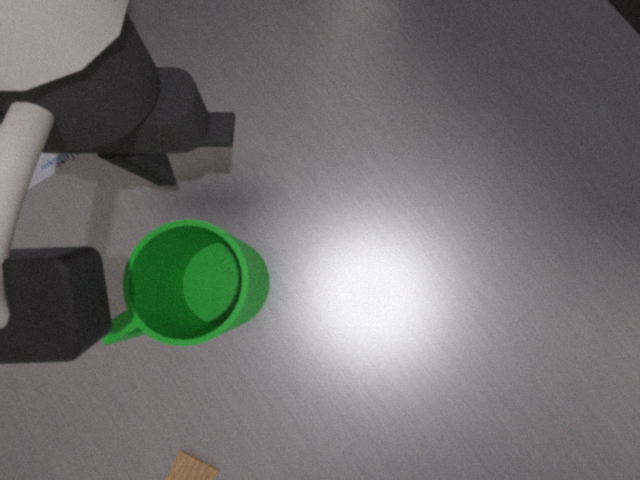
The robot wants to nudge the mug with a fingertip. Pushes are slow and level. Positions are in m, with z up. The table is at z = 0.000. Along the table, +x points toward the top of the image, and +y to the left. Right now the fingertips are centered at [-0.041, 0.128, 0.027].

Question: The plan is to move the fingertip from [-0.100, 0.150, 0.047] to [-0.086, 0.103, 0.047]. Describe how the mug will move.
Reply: It slides, and turns clockwise by about 25° (seen from above).
